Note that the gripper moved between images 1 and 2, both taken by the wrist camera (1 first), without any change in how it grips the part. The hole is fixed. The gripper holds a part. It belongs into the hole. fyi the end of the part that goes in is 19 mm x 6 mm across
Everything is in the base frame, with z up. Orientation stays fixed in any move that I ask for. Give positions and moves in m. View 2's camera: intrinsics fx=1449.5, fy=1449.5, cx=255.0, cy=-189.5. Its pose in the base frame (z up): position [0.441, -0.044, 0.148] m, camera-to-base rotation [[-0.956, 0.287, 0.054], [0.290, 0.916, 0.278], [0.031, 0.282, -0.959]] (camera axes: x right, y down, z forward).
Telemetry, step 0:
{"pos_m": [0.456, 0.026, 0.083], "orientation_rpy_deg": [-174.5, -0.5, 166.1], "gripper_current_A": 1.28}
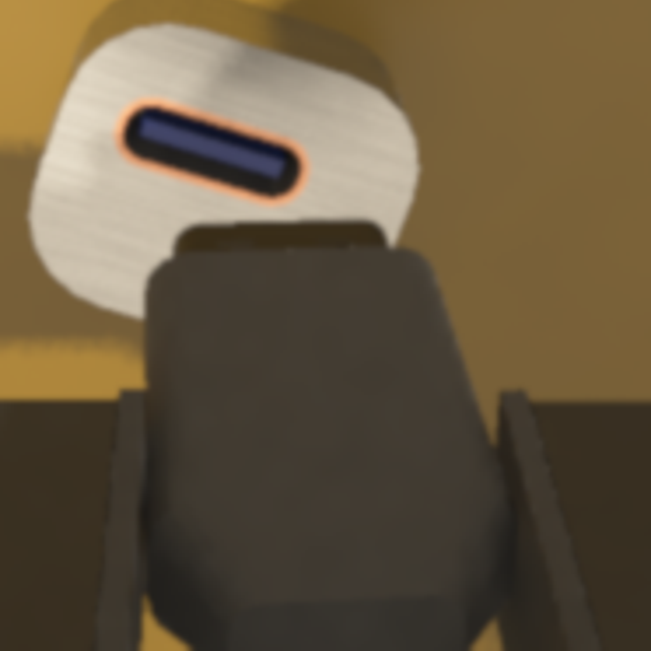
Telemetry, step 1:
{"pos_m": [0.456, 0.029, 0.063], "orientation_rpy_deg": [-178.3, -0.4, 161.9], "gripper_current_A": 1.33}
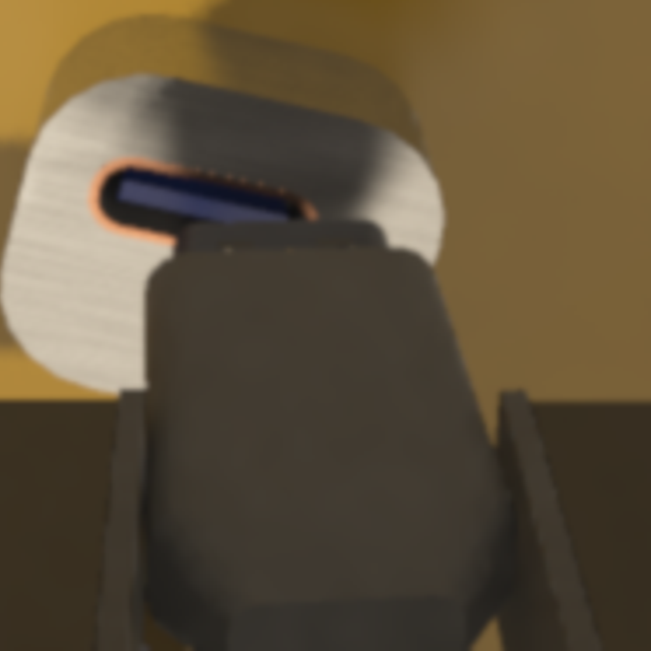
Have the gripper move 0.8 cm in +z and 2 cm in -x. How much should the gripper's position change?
[-0.020, 0.000, 0.008]

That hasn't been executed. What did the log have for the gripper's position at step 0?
[0.456, 0.026, 0.083]

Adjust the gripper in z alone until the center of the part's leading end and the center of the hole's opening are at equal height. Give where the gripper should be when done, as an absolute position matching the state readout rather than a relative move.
[0.456, 0.029, 0.058]
